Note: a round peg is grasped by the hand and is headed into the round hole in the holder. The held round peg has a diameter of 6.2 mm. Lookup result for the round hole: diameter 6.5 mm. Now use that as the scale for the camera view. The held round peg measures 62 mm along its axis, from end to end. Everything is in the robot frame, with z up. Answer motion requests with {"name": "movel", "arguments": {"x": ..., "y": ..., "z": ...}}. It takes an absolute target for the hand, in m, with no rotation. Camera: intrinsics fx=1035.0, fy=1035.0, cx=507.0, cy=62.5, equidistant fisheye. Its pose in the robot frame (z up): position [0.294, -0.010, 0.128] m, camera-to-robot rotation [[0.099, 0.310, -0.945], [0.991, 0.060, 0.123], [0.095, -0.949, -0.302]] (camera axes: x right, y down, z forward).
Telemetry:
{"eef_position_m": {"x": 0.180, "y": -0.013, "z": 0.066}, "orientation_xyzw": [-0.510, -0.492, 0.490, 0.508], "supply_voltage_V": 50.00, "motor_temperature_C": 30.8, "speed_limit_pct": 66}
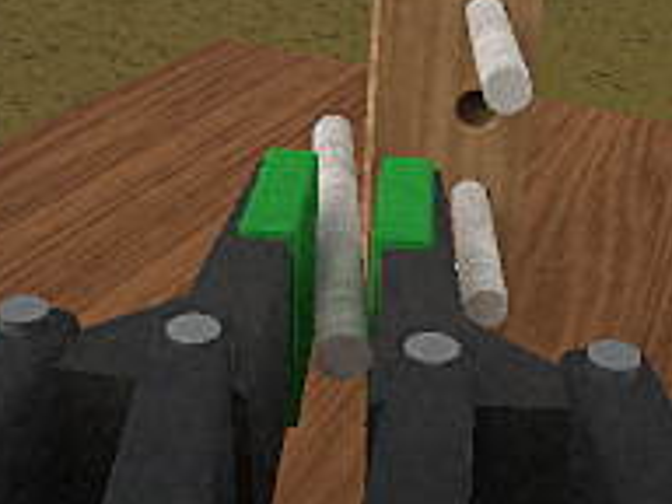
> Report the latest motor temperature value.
30.8 C
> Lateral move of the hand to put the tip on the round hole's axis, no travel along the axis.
{"name": "movel", "arguments": {"x": 0.180, "y": 0.010, "z": 0.070}}
